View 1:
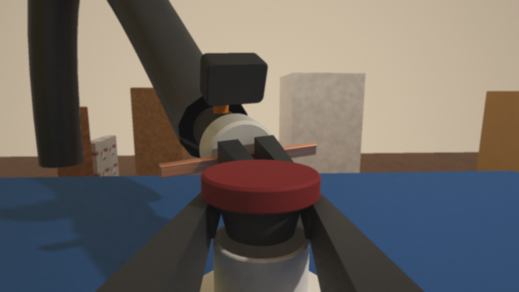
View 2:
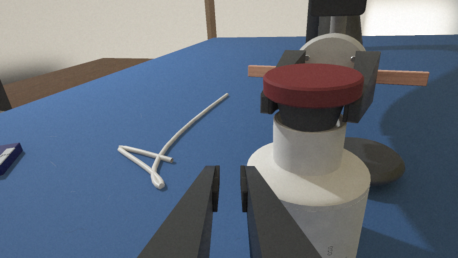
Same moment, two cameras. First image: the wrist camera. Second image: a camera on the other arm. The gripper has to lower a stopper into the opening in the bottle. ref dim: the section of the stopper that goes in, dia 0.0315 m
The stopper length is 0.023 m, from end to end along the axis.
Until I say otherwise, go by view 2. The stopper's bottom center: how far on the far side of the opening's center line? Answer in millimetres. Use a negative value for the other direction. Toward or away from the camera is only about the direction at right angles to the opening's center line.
-4
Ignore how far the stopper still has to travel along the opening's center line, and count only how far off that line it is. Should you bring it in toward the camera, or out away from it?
Out away from it
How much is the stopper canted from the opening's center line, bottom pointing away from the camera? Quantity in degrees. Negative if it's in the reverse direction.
1
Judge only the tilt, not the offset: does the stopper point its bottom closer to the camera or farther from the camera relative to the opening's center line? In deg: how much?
Farther, 1°
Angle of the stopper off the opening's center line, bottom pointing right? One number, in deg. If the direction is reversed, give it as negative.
0
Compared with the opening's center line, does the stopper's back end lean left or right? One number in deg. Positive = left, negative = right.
0
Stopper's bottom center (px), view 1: (260, 229)
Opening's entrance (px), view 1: (261, 235)
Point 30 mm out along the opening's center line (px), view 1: (261, 156)
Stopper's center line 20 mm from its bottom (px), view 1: (260, 179)
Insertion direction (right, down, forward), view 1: [0.00, 0.98, 0.18]
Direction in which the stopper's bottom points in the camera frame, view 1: [-0.01, 0.99, 0.16]
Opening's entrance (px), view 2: (309, 117)
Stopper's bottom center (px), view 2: (308, 120)
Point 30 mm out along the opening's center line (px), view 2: (313, 57)
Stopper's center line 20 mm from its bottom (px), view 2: (311, 80)
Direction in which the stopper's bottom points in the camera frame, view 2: [0.06, 0.90, 0.43]
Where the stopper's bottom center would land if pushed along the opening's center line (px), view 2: (308, 120)
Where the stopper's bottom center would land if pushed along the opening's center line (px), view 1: (260, 230)
